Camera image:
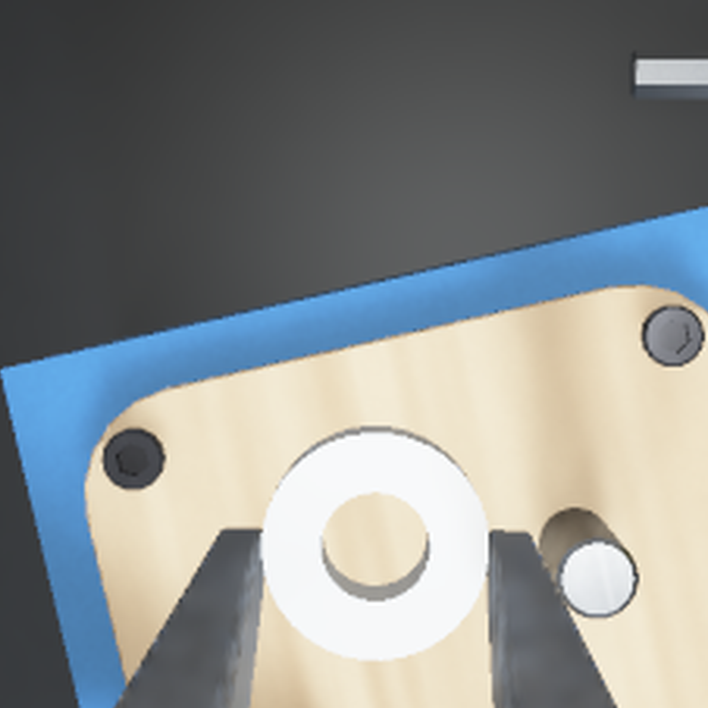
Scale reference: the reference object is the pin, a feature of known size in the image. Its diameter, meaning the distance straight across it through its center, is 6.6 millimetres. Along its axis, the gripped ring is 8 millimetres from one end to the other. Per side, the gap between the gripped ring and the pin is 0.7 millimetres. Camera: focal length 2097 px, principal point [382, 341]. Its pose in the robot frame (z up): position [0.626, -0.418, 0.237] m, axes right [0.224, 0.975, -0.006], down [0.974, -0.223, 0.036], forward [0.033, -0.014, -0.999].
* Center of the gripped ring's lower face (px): [375, 533]
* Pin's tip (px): [598, 579]
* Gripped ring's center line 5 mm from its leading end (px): [375, 541]
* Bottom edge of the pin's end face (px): [597, 614]
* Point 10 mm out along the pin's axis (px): [611, 599]
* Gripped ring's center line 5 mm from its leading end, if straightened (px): [374, 542]
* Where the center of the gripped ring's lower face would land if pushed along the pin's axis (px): [375, 522]

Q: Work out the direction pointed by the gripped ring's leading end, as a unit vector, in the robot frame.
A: [0.00, -0.01, -1.00]

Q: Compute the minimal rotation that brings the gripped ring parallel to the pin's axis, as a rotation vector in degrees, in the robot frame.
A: [1, 0, 0]

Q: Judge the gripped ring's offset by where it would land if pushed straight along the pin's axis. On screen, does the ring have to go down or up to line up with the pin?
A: Down

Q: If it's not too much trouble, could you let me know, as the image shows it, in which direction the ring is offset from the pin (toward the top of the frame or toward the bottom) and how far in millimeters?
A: Toward the top of the frame, 4.5 mm

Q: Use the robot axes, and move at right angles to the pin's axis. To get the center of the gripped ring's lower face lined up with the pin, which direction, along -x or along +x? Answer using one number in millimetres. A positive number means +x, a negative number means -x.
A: 8.4

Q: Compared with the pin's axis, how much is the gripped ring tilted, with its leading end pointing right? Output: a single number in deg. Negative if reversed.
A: -1

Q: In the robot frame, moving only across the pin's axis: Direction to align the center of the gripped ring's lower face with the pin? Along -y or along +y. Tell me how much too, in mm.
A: 16.2 mm +y

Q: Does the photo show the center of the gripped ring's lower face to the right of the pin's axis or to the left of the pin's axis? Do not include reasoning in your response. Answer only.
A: Left

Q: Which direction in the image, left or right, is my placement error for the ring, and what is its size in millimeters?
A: Left, 17.7 mm
